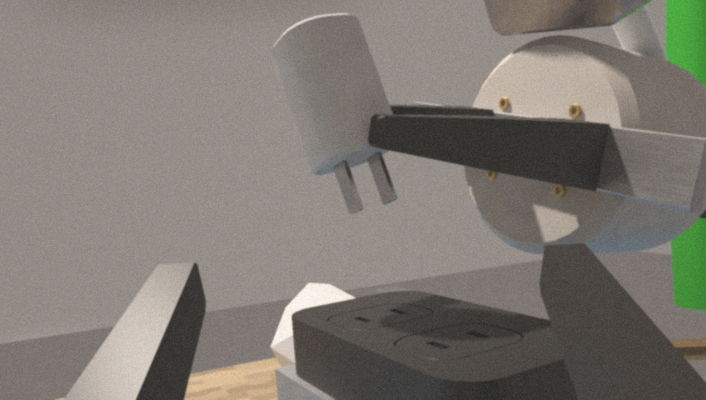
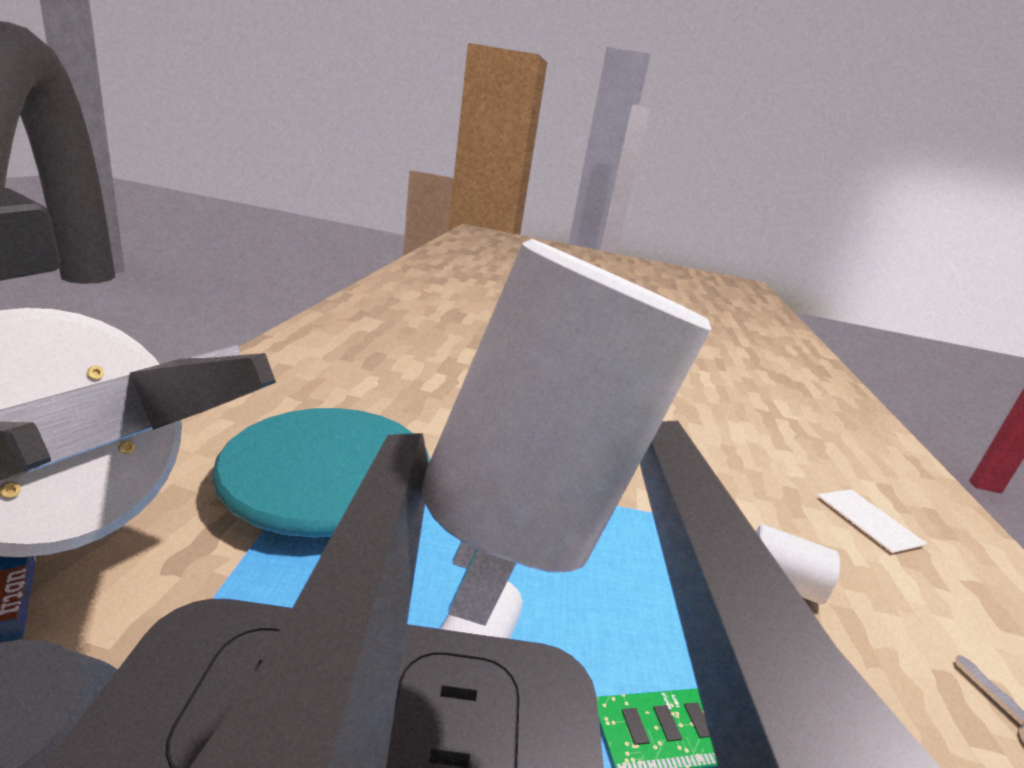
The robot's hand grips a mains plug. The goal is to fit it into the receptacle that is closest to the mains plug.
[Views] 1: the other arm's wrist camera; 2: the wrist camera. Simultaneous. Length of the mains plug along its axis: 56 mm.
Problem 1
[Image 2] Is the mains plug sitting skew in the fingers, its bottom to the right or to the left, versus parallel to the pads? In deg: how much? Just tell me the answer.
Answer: 27° left

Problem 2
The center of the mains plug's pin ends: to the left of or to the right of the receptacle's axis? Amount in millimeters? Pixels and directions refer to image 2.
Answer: 1.6 mm left

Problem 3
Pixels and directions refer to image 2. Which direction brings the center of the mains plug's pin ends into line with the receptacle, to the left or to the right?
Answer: Right

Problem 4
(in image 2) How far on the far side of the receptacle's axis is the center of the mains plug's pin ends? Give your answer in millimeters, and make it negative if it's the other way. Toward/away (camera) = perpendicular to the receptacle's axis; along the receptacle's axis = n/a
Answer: 0.3

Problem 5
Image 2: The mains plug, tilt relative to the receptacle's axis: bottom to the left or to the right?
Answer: Left

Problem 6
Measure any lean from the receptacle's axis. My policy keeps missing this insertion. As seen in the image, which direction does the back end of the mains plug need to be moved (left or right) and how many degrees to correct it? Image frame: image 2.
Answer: Left, 14 degrees

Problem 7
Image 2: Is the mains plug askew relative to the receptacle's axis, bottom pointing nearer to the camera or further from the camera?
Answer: Nearer

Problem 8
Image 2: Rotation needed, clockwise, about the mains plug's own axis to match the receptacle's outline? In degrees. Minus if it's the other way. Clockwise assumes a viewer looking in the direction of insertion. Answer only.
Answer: 3

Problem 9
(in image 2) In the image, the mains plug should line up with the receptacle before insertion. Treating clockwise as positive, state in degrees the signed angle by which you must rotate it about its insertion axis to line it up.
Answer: +3°
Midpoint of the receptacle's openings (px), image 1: (380, 315)
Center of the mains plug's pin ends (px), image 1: (374, 207)
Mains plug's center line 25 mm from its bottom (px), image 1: (346, 129)
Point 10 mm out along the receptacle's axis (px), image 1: (378, 283)
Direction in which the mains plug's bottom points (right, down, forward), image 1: [0.33, 0.94, -0.09]
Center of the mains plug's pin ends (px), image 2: (467, 591)
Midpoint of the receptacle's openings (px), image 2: (454, 724)
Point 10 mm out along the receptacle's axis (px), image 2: (460, 688)
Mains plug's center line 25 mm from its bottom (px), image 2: (527, 464)
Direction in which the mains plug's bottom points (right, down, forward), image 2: [-0.40, 0.88, 0.25]
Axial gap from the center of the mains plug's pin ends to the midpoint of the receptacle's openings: 33.1 mm
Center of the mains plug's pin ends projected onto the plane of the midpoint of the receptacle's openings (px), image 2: (446, 721)
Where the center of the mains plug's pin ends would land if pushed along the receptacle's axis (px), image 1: (382, 316)
